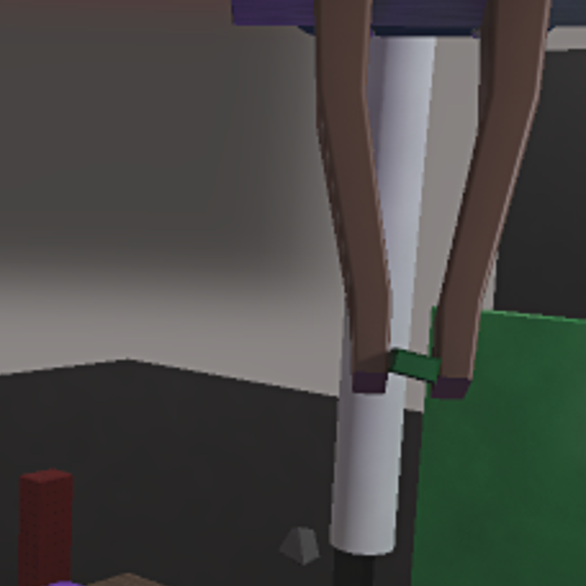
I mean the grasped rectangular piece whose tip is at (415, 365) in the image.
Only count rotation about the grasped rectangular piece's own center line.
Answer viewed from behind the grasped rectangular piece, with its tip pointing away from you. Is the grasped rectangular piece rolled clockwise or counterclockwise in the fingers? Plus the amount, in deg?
12° counterclockwise

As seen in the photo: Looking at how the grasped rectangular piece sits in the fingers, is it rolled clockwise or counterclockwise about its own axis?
clockwise

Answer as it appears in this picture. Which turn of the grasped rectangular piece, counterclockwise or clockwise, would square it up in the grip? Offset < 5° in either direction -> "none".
counterclockwise

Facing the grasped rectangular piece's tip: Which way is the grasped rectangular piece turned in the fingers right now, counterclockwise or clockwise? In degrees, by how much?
12° clockwise
